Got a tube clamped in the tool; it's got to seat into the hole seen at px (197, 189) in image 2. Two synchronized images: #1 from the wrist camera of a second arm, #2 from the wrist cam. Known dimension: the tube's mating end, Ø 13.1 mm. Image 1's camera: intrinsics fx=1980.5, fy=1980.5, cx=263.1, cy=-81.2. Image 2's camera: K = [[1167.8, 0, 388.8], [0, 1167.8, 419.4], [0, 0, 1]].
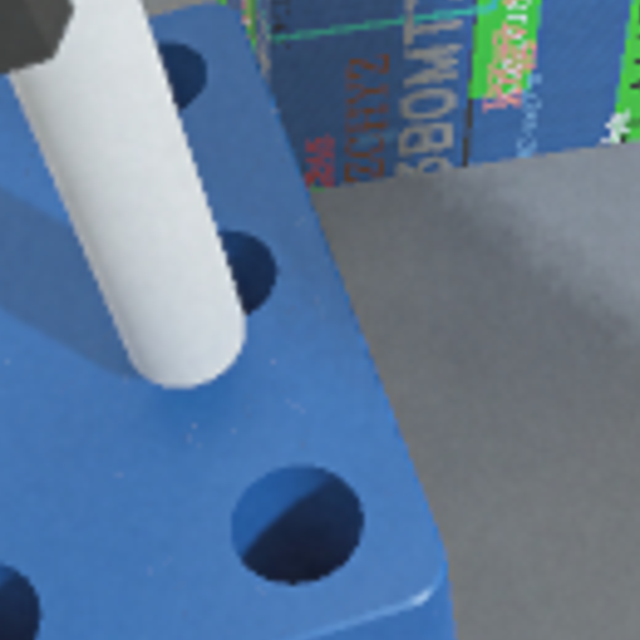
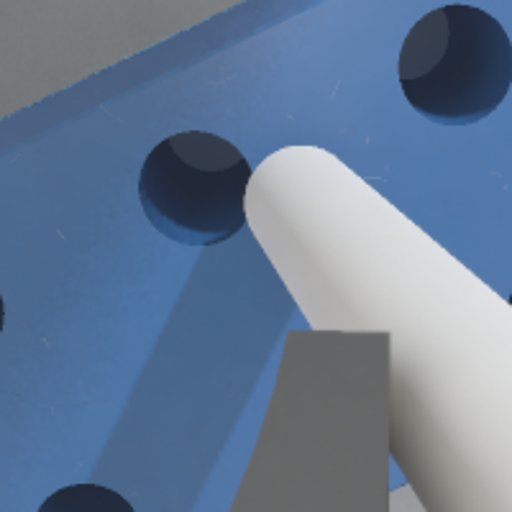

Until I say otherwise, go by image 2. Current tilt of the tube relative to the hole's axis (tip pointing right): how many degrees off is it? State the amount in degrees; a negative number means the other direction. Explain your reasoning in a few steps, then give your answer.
Tip at [299, 200]
50 mm back along its center line: [415, 336]
If it were straight, that would be at [324, 336]
The difference has a component of 91.8 px right
At about 12.88 px/mm, that's 91.8 / 12.88 = 7.1 mm
Its tail end leans asin(7.1 / 50) = 8° that way, so its tip points left
Answer: -8
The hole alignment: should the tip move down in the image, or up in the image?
up
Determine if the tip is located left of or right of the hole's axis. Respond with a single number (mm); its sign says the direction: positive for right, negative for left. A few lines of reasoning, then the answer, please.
Tip at [299, 200], hole at [197, 189]
Gap along the axis ≈ 4.6 mm
Pushed straight in, it lands at [297, 192]
Its miss has a component of 100.5 px right
Scale that way ≈ 8.45 px/mm
Offset = 100.5 / 8.45 = 11.9 mm
Answer: 11.9
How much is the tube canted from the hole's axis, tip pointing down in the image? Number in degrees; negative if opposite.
0
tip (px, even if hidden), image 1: [187, 336]
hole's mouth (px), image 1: [217, 276]
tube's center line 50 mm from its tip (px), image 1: [84, 64]
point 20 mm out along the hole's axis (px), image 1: [191, 159]
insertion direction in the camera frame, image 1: [0.13, 0.75, 0.65]
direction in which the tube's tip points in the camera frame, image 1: [0.16, 0.65, 0.75]
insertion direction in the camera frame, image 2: [-0.11, -0.38, 0.92]
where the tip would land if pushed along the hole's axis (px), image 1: [193, 362]
